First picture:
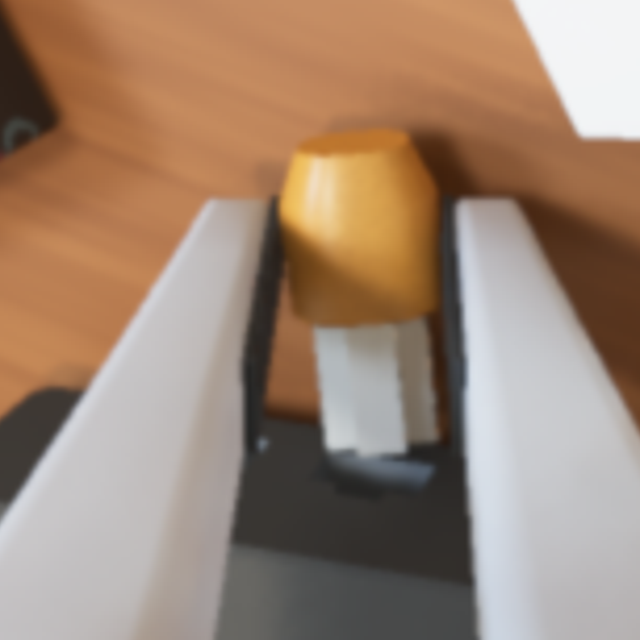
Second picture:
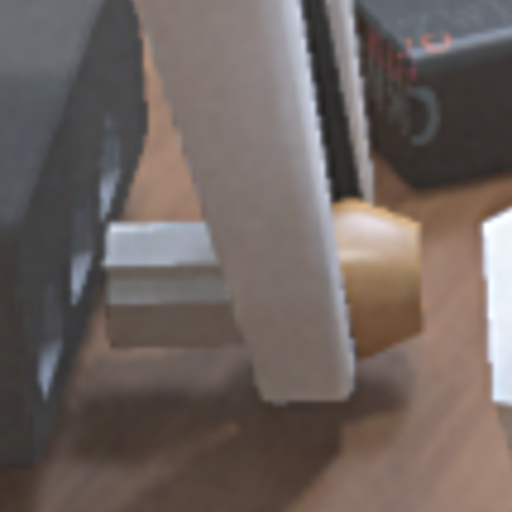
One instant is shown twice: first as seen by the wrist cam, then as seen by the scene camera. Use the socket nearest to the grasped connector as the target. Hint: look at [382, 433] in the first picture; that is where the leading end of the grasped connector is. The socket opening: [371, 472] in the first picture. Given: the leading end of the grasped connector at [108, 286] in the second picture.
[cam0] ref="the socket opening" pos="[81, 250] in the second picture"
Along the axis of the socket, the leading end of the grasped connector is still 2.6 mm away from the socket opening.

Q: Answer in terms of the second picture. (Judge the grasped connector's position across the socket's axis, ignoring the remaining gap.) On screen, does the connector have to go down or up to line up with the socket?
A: Up

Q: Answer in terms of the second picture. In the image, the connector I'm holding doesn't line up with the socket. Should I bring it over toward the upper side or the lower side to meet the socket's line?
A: upper

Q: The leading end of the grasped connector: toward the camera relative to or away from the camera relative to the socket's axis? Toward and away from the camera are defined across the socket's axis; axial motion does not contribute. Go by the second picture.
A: away

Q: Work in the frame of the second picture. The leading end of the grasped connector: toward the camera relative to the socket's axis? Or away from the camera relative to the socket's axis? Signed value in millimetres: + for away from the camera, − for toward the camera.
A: 2

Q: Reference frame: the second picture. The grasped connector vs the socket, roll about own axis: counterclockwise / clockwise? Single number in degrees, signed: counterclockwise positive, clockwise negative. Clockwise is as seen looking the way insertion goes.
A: 17

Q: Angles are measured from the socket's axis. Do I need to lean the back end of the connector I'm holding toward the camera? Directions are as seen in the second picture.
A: Yes.

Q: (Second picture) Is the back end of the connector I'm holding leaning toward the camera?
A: No.
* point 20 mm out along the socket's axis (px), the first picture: [374, 299]
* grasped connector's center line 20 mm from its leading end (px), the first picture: [364, 260]
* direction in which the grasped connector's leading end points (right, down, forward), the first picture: [0.09, 0.96, 0.26]
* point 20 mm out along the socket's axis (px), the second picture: [269, 255]
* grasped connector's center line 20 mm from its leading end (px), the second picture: [297, 281]
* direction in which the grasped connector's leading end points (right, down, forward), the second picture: [-0.99, 0.05, 0.12]
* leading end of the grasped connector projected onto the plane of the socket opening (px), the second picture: [84, 286]
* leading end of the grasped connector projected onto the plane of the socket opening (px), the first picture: [382, 455]
